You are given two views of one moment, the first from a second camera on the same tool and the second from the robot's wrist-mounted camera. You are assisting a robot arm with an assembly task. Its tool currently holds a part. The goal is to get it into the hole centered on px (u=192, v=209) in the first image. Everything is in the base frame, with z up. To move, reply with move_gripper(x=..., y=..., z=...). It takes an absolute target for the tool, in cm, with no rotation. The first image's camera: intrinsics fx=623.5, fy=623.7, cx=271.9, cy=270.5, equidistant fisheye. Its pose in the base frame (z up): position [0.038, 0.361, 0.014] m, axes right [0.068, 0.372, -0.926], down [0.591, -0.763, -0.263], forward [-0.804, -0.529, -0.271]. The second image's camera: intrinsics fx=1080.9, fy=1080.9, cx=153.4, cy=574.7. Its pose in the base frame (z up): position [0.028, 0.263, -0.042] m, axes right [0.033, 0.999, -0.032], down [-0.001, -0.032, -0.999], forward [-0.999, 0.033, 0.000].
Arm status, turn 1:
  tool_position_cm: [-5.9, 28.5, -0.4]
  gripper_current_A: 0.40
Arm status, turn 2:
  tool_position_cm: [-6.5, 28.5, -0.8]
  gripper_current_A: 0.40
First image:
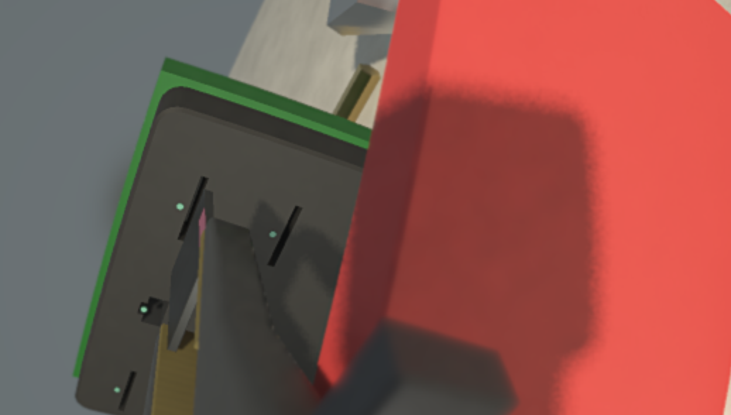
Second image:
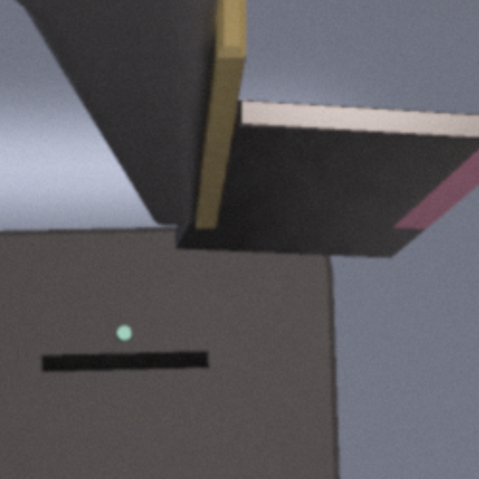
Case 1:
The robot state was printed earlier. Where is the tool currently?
[-6.5, 28.5, -0.8]
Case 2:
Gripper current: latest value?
0.40 A
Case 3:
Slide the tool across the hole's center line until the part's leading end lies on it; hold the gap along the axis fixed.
move_gripper(x=-6.5, y=26.8, z=-1.2)
